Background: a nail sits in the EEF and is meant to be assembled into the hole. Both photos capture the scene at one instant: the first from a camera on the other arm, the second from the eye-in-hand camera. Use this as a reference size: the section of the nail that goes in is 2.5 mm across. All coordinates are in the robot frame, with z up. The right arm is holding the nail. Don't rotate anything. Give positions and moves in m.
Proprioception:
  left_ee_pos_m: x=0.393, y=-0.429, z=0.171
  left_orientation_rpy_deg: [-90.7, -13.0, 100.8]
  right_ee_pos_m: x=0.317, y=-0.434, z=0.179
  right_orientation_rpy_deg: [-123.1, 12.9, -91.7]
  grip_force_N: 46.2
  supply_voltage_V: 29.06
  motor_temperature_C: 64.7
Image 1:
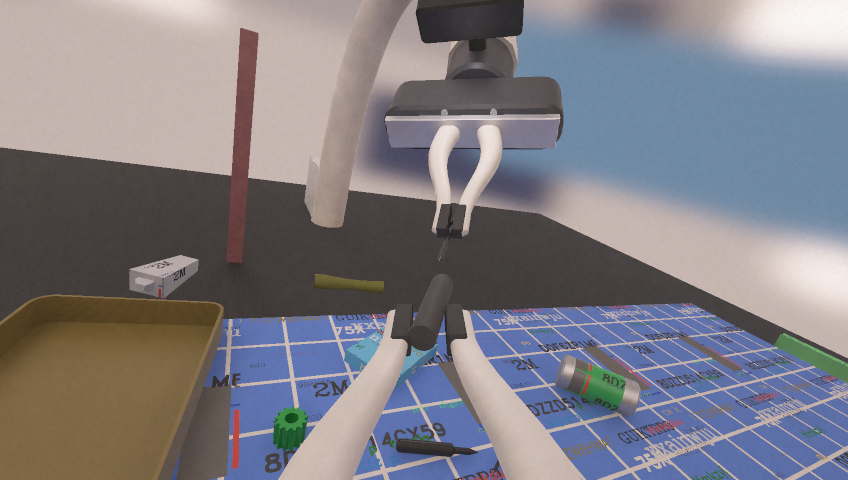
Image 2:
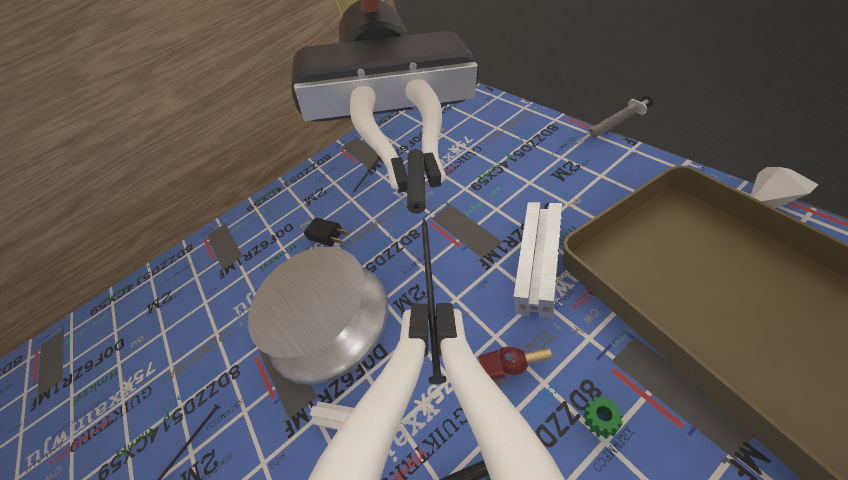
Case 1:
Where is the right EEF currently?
x=0.317, y=-0.434, z=0.179
